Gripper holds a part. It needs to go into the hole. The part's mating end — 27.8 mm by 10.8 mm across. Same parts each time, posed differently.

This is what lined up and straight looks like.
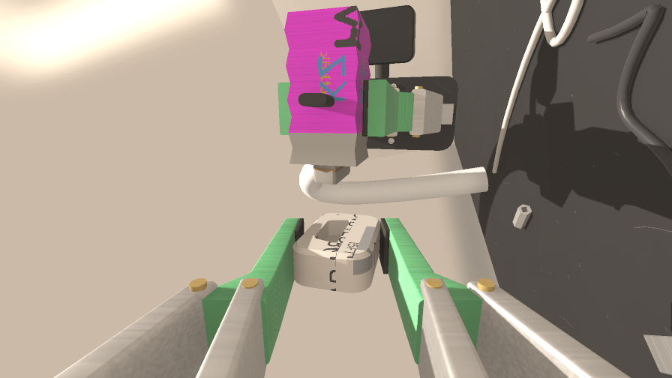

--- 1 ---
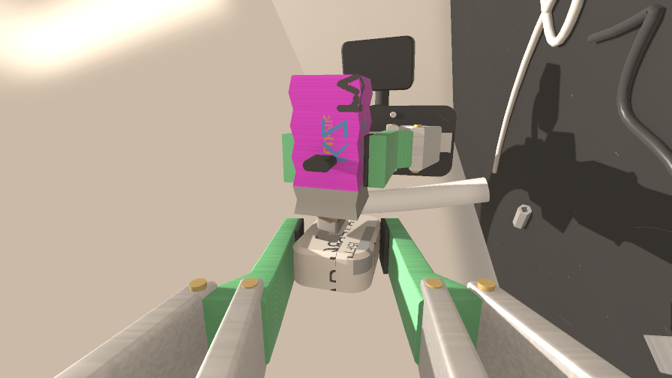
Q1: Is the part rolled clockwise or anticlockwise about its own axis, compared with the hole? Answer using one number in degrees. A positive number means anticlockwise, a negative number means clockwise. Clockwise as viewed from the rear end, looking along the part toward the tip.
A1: 0
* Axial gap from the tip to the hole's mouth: 3.8 mm

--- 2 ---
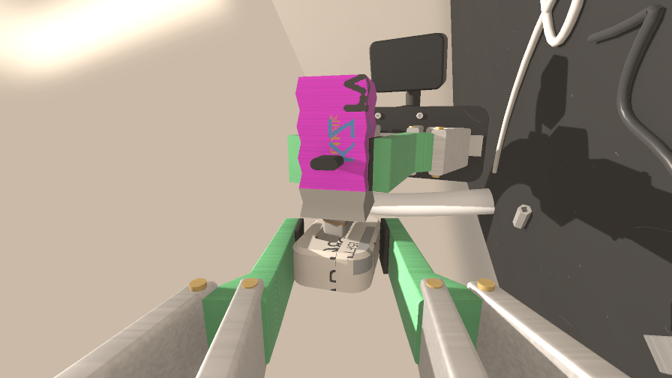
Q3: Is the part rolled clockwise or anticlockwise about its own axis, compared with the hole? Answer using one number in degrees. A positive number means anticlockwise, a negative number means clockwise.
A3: 1
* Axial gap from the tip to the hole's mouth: 2.5 mm

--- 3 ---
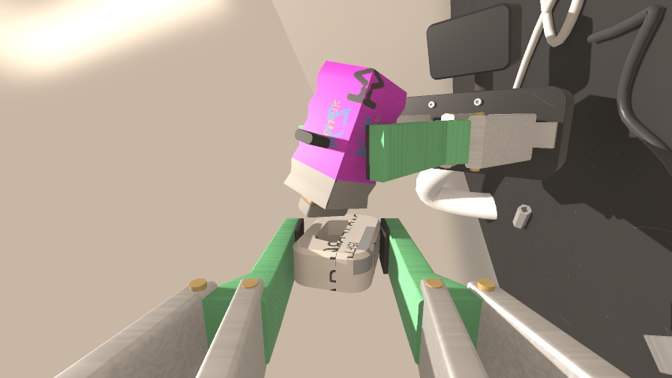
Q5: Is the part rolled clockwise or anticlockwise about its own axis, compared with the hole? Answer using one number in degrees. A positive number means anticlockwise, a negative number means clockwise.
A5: -27
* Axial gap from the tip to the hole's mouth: 8.0 mm

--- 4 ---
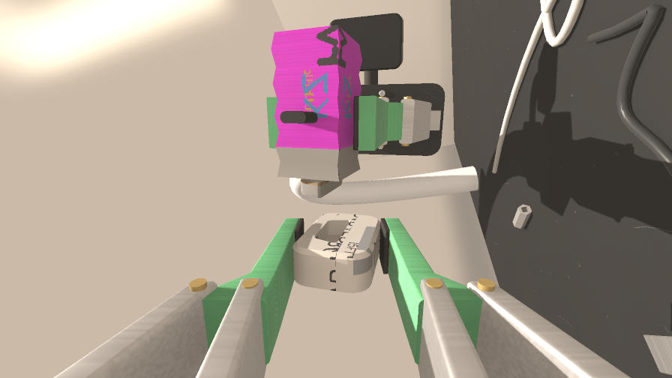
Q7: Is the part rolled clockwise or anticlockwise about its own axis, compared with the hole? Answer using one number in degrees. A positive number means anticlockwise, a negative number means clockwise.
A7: -5
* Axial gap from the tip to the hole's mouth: 19.1 mm
